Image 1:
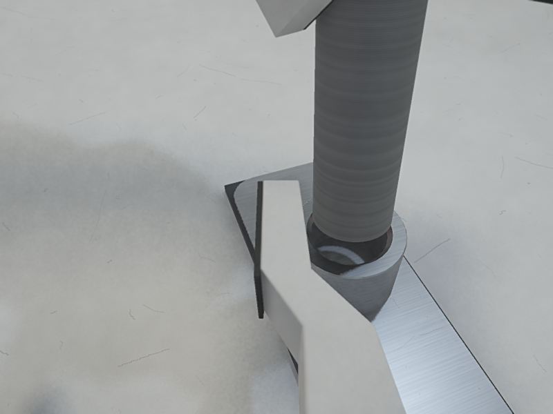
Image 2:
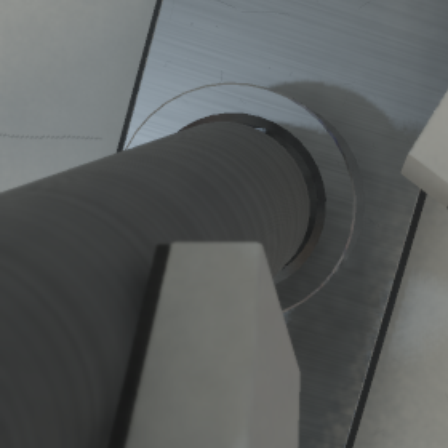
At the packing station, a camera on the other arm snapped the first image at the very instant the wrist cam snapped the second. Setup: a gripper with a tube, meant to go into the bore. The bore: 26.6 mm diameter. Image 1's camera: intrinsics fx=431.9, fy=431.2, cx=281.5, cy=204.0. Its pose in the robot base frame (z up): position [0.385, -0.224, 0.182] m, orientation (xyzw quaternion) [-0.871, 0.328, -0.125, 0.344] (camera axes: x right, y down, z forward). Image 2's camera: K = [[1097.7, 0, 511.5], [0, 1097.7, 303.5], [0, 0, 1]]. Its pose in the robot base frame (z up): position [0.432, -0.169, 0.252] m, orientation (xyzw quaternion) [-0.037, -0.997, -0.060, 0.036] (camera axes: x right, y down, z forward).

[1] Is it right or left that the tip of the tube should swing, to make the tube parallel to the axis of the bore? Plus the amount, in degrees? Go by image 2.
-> Left, 4.3 degrees

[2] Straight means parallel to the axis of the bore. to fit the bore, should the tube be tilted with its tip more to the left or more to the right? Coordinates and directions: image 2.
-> left

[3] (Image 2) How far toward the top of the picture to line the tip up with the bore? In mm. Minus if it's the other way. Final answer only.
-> 0.0

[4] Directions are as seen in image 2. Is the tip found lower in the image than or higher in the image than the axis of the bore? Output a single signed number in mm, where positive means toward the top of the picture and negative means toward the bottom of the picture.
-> 0.0

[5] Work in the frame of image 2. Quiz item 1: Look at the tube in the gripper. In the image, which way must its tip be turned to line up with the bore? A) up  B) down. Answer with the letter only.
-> B

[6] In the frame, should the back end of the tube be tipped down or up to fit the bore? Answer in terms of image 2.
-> up

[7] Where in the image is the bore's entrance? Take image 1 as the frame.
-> (349, 230)

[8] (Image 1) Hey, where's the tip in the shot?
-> (351, 215)

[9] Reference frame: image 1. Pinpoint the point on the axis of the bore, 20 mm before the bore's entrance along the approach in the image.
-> (356, 189)

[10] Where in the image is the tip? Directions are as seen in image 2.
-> (227, 204)

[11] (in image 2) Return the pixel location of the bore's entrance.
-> (235, 203)

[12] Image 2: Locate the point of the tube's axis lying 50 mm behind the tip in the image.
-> (118, 275)

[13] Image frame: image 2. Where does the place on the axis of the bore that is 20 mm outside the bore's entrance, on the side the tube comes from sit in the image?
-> (212, 206)

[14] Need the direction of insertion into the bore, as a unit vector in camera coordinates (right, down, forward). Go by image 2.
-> [-0.08, -0.12, 0.99]

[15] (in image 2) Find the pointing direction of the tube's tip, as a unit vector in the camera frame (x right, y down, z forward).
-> [0.00, -0.25, 0.97]

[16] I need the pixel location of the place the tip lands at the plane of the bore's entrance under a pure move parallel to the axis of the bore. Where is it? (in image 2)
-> (235, 203)

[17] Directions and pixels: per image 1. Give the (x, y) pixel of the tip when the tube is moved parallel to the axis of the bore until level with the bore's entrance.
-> (349, 230)
